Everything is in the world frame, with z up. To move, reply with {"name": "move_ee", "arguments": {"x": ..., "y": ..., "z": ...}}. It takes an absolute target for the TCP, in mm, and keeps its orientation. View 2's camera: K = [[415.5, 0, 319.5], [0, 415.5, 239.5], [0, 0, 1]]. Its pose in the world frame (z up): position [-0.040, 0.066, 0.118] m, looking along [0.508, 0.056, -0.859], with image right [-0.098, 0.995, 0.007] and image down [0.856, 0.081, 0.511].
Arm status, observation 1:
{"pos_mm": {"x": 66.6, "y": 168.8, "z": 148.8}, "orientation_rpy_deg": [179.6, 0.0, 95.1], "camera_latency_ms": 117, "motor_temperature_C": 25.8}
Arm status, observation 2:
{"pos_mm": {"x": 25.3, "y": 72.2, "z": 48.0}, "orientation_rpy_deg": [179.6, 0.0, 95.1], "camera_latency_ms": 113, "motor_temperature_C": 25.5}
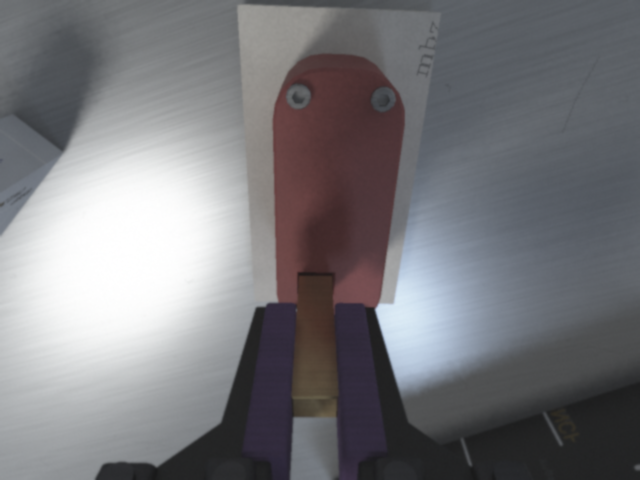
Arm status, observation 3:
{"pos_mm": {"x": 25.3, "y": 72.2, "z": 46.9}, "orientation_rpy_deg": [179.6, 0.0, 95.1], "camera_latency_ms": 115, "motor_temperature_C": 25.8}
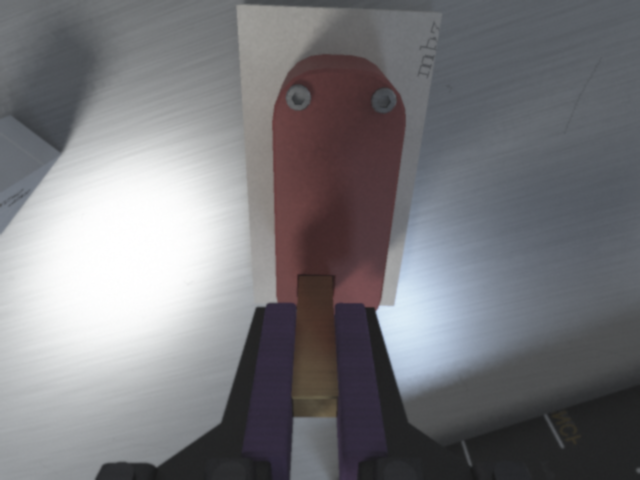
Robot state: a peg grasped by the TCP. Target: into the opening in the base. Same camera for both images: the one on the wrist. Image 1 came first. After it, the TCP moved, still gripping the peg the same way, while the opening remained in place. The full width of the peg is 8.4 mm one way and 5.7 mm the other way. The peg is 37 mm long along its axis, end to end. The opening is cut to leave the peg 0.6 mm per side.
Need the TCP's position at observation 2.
{"x": 25.3, "y": 72.2, "z": 48.0}
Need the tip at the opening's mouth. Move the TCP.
{"name": "move_ee", "arguments": {"x": 26.0, "y": 72.4, "z": 46.7}}
